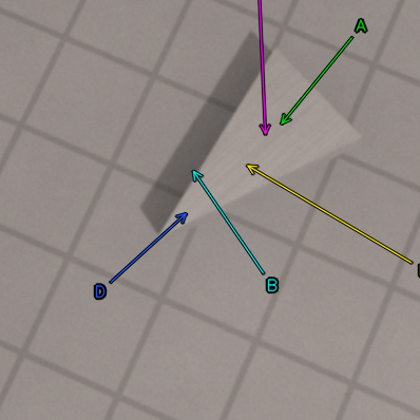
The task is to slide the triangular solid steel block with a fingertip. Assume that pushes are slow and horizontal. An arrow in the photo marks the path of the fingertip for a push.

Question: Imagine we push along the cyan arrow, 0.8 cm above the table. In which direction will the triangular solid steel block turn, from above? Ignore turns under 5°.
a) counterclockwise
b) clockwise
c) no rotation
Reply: b
